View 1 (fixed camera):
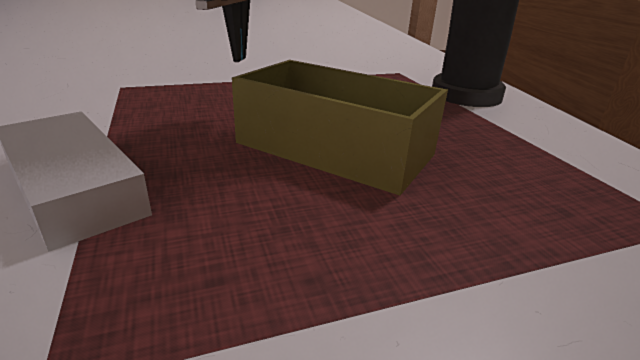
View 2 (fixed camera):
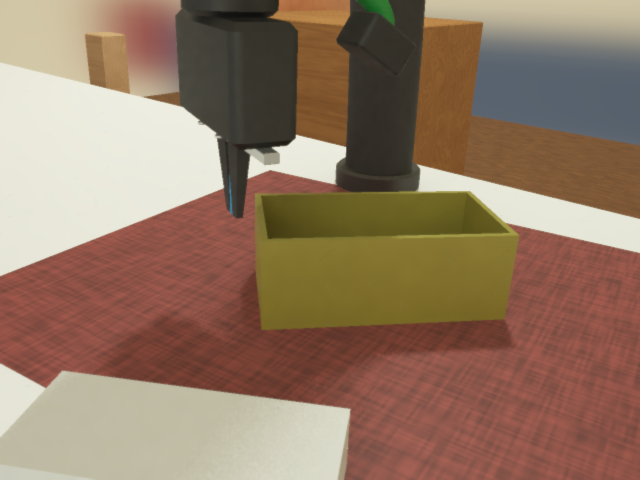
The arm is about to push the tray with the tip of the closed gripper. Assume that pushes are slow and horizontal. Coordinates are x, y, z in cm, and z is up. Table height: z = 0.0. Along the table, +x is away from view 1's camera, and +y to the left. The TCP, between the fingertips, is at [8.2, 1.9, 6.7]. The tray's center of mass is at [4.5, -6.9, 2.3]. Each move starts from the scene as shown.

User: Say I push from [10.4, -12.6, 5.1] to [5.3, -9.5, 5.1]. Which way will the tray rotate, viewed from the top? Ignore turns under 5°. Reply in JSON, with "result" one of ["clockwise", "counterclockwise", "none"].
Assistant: {"result": "clockwise"}

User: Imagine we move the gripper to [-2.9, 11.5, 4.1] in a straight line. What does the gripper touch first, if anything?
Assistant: Nothing

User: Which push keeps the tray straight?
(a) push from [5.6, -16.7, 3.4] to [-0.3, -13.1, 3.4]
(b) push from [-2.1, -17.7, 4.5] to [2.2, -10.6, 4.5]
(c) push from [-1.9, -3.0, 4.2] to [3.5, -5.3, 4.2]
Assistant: (b)

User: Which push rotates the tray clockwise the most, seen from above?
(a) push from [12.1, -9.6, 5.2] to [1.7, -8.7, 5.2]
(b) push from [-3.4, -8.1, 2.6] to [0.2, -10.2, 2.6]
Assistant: (a)

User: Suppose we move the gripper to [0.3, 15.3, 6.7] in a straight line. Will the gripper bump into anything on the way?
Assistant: No.

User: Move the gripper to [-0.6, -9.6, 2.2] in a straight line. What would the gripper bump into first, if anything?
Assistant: The tray

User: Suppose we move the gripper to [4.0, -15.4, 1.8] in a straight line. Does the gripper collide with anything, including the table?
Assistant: Yes.

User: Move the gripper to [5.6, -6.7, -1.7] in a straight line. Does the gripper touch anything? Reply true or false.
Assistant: true
